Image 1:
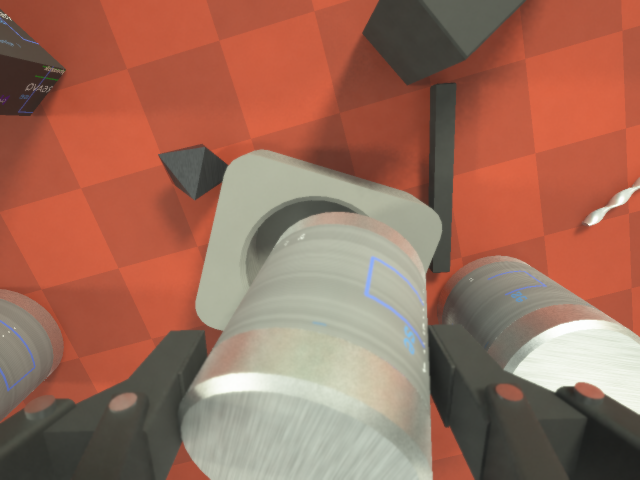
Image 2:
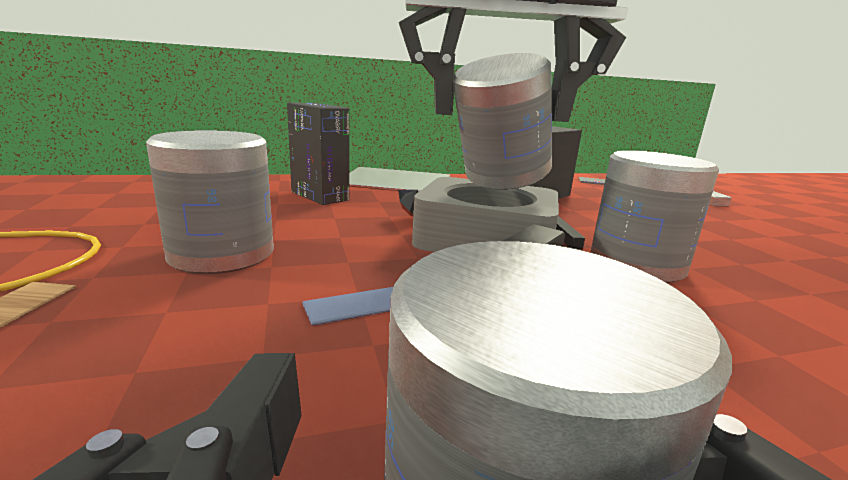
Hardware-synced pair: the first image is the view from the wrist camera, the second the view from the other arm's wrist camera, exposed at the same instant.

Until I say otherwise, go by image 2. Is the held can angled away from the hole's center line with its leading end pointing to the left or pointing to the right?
Right
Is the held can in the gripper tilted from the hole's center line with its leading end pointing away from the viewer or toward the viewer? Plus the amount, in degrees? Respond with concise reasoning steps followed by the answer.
If it were straight, the held can would be seen about 80° from end-on
It's seen about 62° from end-on
Its rear end leans 80 - 62 = 18° toward the viewer, so its leading end points away from the viewer
=> 18 degrees away
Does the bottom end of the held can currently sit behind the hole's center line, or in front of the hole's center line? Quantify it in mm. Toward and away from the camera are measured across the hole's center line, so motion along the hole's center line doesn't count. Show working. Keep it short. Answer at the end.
Image 2: leading end at (508, 169), hole at (490, 193)
Image 1: leading end at (345, 277), hole at (315, 270)
Let g be the gap along the axis, d the offset away from image 2's camera, and s the offset to the right in image 2
s ≈ 9.6 mm
In image 2 it looks 16.3 mm out along the axis: 0.97 g + 0.24 d = 16.3
In image 1 it looks 2.7 mm out along the axis: 0.38 g - 0.9 d + 0.2 s = 2.7
Solving: g = 15.4 mm, d = 5.6 mm
=> 5.6 mm behind
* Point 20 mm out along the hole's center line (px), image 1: (316, 292)
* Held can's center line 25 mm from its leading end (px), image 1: (332, 329)
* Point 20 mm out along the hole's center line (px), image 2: (493, 163)
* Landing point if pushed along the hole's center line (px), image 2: (505, 193)
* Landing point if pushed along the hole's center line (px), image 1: (342, 261)
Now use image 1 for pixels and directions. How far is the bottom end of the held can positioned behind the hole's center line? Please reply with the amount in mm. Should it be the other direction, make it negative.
-2.4
